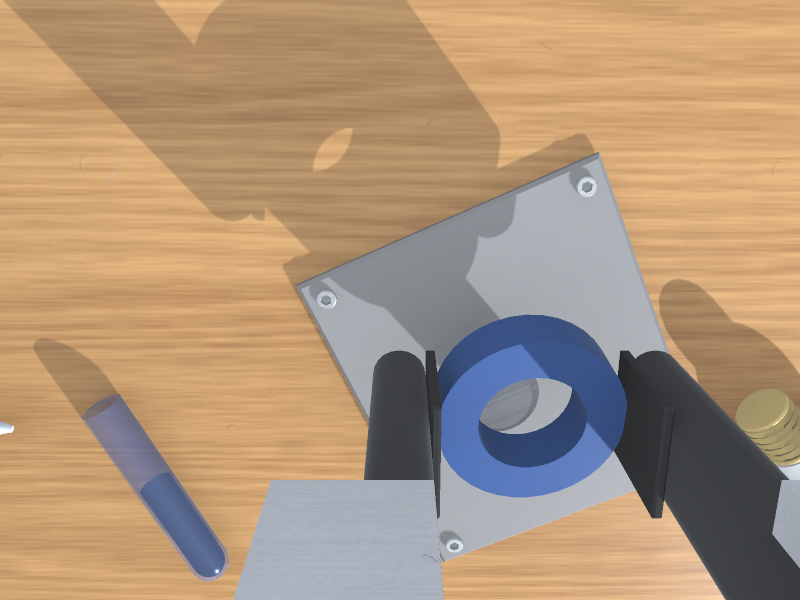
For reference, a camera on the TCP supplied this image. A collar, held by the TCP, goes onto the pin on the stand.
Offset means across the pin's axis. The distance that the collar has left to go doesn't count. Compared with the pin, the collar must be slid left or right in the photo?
Left

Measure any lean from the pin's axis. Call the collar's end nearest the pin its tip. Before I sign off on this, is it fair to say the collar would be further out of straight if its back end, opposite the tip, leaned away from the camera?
Yes

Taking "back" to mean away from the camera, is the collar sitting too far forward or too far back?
too far forward
